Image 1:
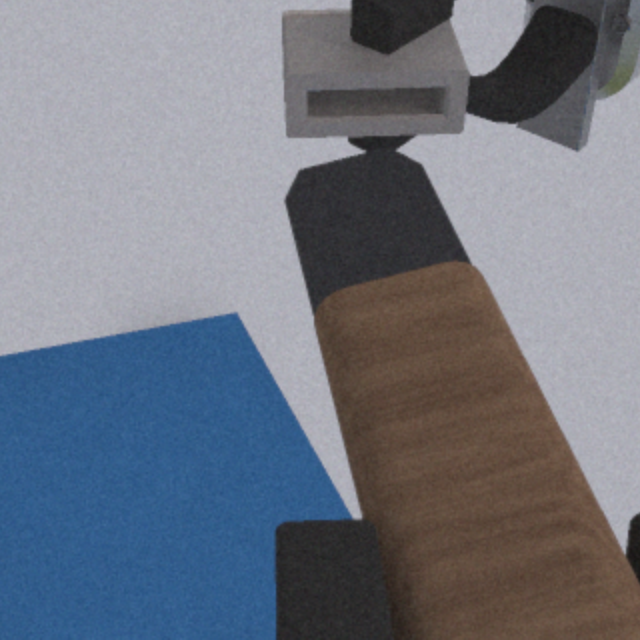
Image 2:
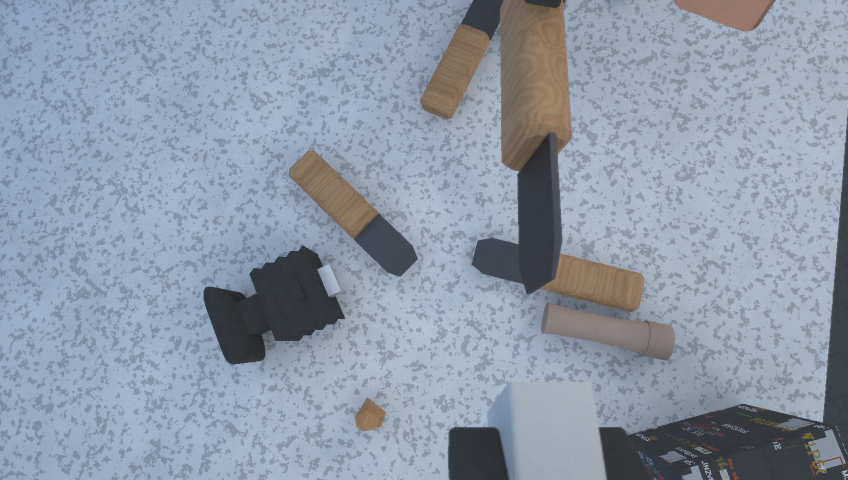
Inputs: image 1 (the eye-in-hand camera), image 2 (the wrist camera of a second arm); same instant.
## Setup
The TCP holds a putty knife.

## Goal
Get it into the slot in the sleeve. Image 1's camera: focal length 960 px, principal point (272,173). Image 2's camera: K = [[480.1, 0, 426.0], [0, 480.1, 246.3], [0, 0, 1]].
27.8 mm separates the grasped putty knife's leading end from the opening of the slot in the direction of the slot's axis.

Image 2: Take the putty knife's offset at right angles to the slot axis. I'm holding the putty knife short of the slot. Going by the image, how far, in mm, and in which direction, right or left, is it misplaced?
4 mm, right
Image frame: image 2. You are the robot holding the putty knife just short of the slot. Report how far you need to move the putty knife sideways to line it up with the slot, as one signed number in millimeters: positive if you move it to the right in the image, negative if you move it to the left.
-4 mm
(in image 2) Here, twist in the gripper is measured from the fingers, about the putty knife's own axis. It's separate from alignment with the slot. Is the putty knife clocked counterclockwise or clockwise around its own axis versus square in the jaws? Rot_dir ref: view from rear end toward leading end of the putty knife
Counterclockwise
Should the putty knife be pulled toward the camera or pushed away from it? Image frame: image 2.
pulled
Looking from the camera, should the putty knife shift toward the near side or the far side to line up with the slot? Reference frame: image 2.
Near side
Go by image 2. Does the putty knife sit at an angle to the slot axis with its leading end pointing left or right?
Left
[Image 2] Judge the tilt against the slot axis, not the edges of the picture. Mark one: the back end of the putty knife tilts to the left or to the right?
right
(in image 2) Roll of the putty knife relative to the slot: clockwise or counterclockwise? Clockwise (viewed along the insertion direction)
Counterclockwise
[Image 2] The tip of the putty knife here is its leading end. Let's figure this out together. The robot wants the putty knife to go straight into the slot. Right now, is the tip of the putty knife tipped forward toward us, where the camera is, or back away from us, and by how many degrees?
Back away from us, 6 degrees.
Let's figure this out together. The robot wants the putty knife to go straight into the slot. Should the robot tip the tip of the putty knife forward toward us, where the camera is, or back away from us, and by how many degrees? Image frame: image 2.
Forward toward us, 6 degrees.
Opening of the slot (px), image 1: (376,104)
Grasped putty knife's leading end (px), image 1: (344,160)
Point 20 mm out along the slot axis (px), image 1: (388,164)
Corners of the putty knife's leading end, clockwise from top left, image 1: (298,169), (388,146), (389,151), (300,174)
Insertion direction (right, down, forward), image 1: [-0.02, -0.58, 0.82]
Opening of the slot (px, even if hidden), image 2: (531,399)
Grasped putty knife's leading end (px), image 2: (540,286)
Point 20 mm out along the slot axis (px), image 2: (522,305)
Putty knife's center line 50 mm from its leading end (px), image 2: (533,113)
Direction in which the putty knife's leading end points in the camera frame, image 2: [-0.05, 0.93, -0.35]
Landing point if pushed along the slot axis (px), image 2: (554,406)
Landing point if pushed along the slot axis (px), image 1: (332,75)
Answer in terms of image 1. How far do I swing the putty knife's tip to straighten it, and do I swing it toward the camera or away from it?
2°, toward the camera
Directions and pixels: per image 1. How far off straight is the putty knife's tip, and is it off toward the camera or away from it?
2°, away from the camera
